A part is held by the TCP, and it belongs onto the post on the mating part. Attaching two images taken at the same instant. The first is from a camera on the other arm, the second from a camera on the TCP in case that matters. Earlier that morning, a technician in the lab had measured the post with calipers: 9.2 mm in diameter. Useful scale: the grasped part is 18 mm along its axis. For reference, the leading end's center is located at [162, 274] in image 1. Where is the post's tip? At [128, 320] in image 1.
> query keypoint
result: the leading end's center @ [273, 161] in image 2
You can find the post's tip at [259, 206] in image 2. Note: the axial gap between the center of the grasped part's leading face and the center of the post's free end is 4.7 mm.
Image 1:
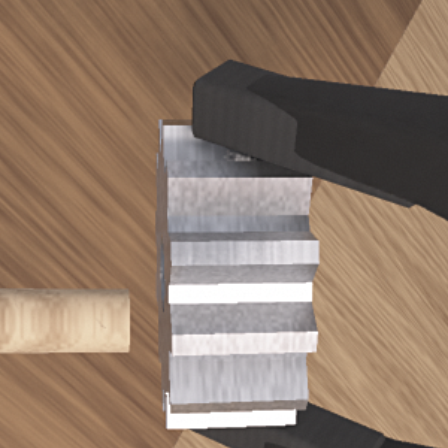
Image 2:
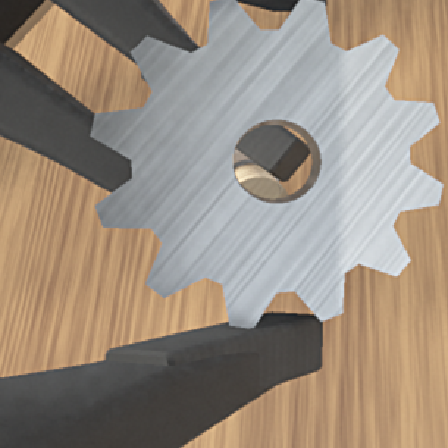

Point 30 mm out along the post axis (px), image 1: [328, 320]
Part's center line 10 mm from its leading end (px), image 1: [231, 272]
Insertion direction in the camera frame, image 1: [-0.98, 0.00, -0.18]
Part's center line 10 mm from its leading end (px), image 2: [275, 161]
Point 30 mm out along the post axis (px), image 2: [268, 226]
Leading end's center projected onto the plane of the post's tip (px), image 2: [271, 160]
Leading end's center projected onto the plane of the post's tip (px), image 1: [129, 273]

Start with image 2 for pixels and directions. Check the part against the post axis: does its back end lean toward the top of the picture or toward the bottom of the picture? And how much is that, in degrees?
2 deg up

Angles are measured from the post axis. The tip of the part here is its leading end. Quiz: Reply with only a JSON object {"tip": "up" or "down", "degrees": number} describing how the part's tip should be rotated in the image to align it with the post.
{"tip": "up", "degrees": 2}

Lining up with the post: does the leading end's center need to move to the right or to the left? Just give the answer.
Left

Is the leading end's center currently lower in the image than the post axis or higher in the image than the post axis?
Higher

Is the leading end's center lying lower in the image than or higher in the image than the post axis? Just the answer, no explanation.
Higher

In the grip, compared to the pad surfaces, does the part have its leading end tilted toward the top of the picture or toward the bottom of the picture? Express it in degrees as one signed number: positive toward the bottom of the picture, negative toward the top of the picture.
0

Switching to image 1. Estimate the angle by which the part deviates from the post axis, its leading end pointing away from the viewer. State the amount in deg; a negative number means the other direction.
+2

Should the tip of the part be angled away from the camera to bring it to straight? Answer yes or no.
no
